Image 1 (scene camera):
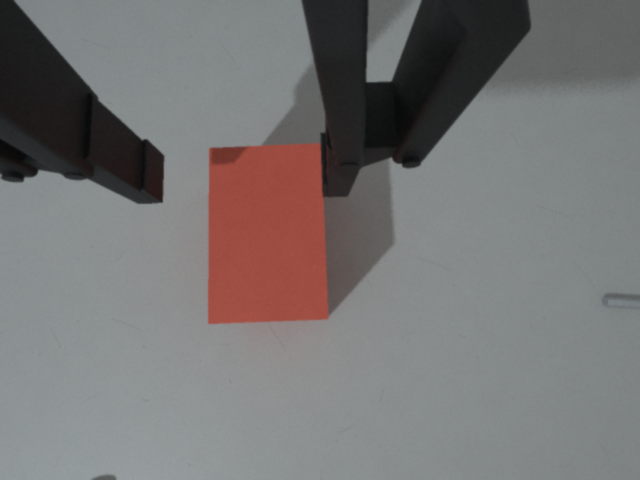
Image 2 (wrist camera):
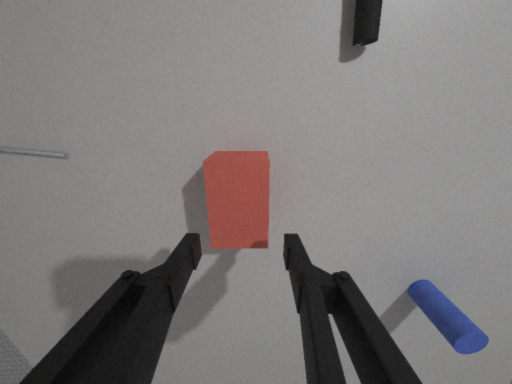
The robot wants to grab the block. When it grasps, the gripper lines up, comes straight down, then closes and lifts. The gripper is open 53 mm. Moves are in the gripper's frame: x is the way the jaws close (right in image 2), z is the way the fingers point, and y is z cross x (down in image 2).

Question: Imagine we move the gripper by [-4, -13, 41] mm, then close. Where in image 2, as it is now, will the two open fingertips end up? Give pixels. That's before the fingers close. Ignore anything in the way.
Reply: [207, 201] and [273, 201]

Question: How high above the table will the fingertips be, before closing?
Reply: 27 mm

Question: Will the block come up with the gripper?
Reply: Yes
